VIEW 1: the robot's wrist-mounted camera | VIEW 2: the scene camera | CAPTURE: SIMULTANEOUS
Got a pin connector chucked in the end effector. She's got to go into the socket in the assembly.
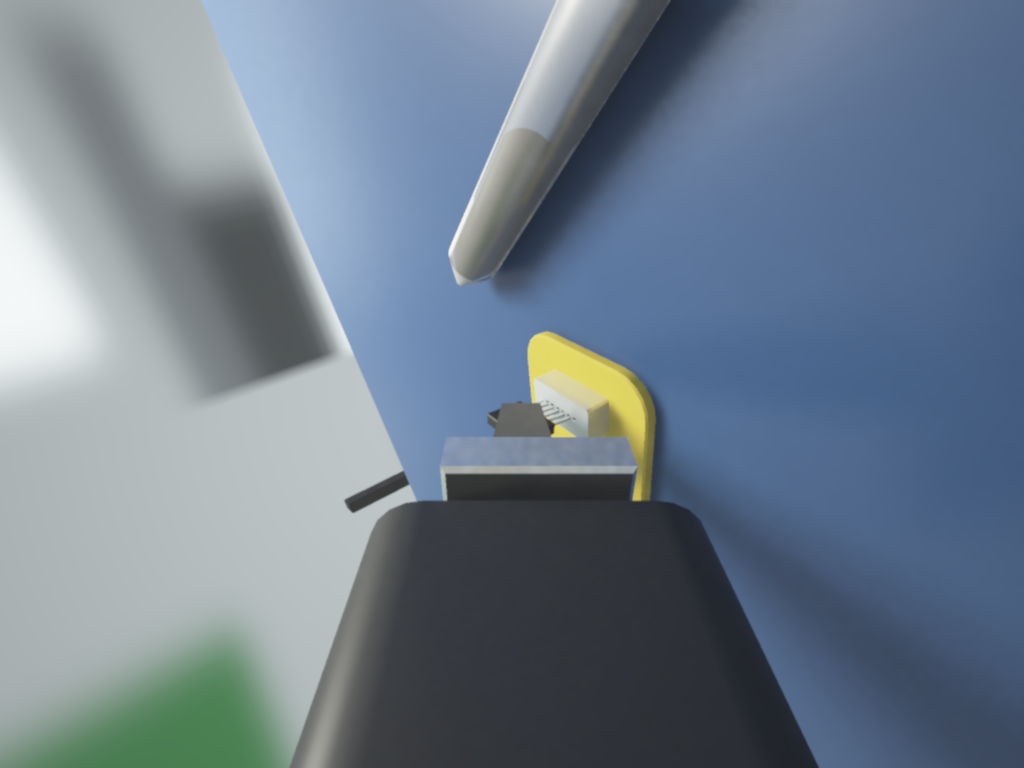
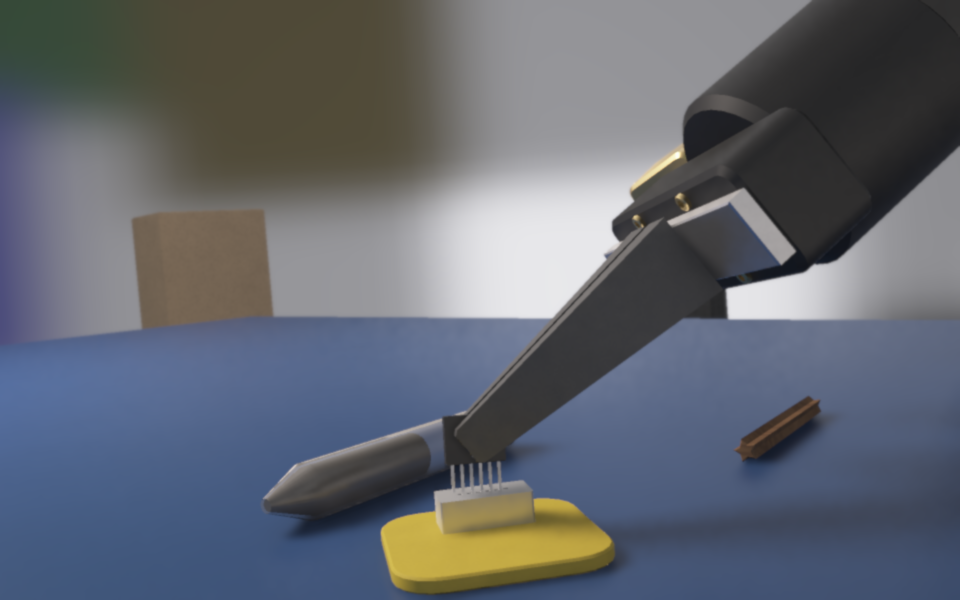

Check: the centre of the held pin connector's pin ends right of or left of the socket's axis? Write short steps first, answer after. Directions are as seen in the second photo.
Tip at [477, 490], socket at [482, 491]
Gap along the axis ≈ 0.4 mm
Pushed straight in, it lands at [477, 492]
Its miss has a component of 5.8 px left
Scale that way ≈ 3.72 px/mm
Offset = 5.8 / 3.72 = 1.6 mm
Answer: Left
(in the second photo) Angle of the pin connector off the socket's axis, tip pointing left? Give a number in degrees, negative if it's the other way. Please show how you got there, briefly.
Tip at [477, 490]
10 mm back along its center line: [474, 452]
If it were straight, that would be at [474, 453]
The difference has a component of 0.6 px right
At about 3.72 px/mm, that's 0.6 / 3.72 = 0.2 mm
Its rear end leans asin(0.2 / 10) = 1° that way, so its tip points left
Answer: 1
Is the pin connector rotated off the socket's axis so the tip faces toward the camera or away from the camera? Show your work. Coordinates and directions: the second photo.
If it were straight, the pin connector would be seen about 75° from end-on
It's seen about 82° from end-on
Its rear end leans 82 - 75 = 7° away from the camera, so its tip points toward the camera
Answer: Toward
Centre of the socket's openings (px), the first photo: [560, 410]
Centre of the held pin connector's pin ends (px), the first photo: [555, 408]
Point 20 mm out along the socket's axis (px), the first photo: [507, 437]
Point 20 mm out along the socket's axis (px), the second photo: [477, 417]
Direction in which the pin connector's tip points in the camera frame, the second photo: [0.06, 0.99, -0.08]
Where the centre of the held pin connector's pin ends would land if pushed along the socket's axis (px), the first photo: [556, 408]
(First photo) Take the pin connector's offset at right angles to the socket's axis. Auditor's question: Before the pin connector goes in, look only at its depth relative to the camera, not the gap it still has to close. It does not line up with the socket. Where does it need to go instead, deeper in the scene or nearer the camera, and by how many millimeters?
Nearer the camera, 1.2 mm
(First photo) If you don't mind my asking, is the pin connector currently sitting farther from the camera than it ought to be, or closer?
farther
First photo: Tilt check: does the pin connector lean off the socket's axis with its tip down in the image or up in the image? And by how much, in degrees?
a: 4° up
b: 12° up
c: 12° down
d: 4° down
d
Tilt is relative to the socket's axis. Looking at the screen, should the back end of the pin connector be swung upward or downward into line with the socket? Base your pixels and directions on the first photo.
downward
